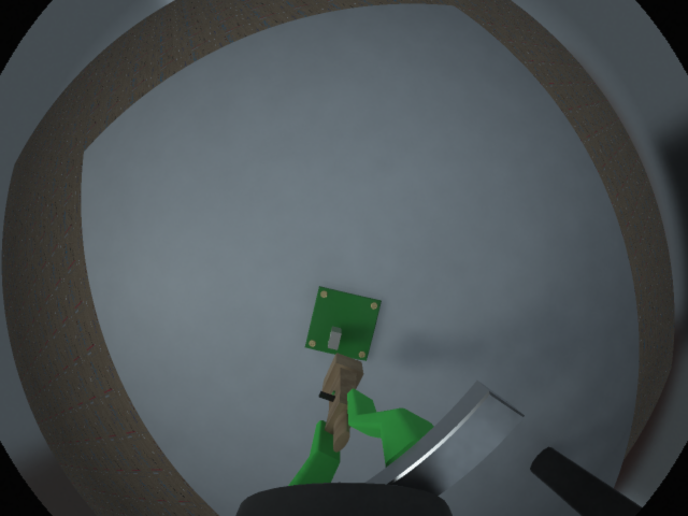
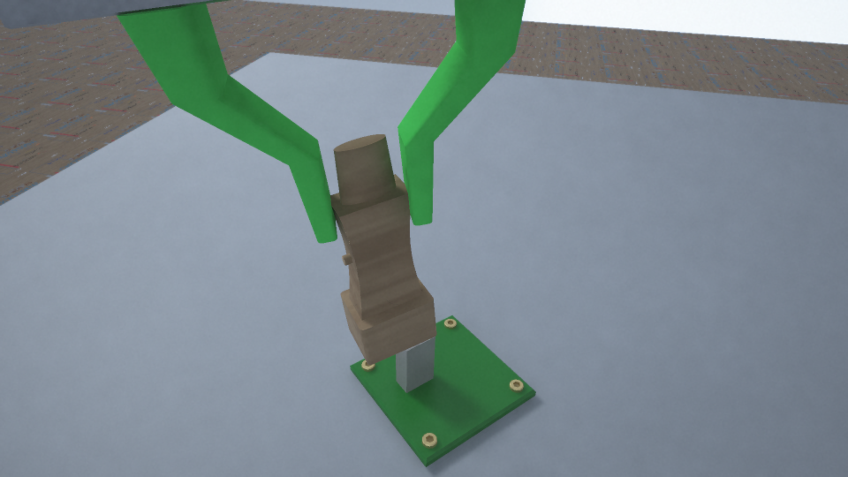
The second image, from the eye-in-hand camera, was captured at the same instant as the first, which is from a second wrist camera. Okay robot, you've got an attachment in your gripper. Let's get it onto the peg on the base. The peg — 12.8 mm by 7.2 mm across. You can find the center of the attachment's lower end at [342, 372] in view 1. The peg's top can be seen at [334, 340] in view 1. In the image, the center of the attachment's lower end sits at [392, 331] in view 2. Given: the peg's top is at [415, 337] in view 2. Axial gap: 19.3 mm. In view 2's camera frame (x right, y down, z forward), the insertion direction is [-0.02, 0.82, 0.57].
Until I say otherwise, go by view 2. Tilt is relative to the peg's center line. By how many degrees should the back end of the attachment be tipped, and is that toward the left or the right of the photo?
6°, toward the right.
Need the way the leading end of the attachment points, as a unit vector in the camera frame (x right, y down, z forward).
[0.08, 0.78, 0.62]
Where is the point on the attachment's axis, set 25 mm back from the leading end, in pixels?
[382, 273]
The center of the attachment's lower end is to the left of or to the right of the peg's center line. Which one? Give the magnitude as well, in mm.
Left, 7.9 mm
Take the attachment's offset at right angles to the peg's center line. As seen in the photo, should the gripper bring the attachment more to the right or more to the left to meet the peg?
It should bring it more to the right.
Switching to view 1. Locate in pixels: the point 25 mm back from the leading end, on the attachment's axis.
[342, 391]
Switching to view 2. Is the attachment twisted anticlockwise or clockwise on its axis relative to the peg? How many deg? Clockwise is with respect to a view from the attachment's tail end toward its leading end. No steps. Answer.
Clockwise, 9°
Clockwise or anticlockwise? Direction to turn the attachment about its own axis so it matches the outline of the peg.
Anticlockwise
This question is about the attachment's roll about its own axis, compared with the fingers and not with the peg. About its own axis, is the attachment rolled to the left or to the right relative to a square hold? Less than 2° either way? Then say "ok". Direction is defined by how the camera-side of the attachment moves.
Right
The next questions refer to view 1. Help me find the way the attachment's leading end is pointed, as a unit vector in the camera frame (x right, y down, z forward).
[0.00, 0.00, 1.00]
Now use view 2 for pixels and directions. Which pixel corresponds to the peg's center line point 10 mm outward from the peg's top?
[415, 317]
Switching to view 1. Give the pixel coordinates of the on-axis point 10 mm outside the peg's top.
[334, 343]
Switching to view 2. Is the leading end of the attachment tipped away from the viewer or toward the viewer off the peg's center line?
Away
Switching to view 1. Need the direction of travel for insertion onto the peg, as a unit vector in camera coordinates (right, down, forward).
[-0.03, 0.12, 0.99]
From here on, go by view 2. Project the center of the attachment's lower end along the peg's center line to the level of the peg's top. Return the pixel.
[393, 372]
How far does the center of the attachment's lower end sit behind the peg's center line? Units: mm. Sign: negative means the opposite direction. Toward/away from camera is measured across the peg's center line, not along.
-16.3
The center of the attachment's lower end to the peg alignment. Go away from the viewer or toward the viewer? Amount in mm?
Away, 16.3 mm
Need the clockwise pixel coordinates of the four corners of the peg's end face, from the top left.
[395, 339], [423, 325], [435, 336], [406, 351]
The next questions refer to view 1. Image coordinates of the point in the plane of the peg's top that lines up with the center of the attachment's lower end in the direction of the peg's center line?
[341, 363]
